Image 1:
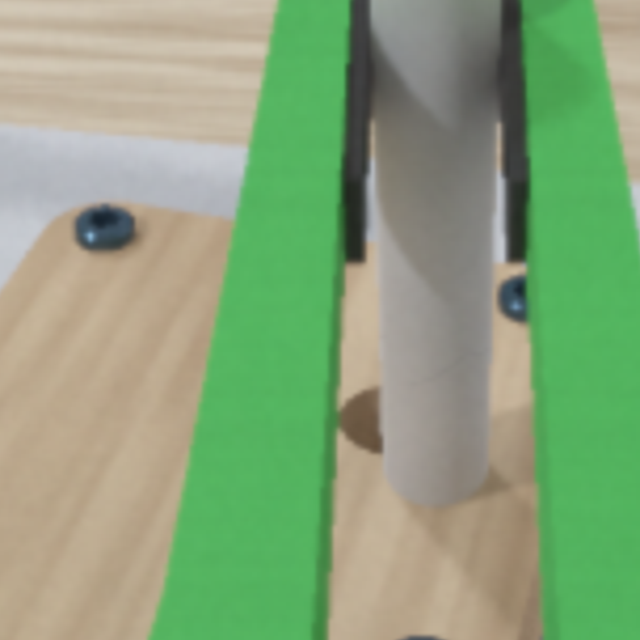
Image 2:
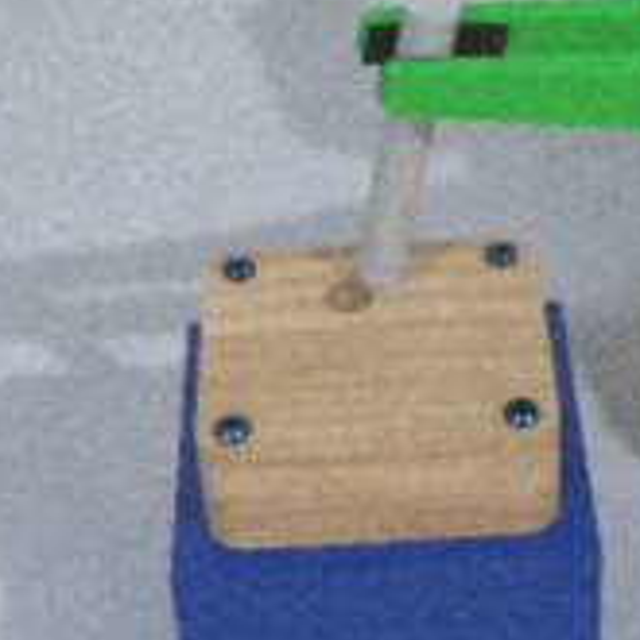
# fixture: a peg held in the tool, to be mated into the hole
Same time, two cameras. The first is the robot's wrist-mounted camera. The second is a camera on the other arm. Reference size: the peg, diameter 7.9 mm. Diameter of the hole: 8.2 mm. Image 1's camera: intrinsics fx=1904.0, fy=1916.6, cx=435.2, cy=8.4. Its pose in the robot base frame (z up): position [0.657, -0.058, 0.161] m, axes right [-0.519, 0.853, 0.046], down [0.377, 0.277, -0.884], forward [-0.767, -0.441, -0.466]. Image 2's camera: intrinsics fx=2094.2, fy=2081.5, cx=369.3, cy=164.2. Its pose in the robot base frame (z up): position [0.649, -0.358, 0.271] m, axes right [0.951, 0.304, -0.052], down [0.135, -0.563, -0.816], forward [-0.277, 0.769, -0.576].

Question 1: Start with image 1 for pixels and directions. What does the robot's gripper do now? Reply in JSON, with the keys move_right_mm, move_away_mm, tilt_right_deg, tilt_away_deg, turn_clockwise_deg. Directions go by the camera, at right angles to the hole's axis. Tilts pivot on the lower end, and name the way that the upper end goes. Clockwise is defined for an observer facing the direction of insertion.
{"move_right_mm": -3.6, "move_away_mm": 5.7, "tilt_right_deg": 2, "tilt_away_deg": 12, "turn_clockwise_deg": 0}
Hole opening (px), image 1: (391, 419)
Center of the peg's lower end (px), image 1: (435, 462)
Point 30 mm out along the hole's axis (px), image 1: (406, 83)
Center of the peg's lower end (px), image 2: (378, 272)
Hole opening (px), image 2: (348, 297)
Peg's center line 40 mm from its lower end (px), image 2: (421, 63)
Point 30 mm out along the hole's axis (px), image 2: (336, 141)
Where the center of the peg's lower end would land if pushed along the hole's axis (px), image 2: (378, 277)
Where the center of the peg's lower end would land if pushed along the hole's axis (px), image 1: (435, 472)
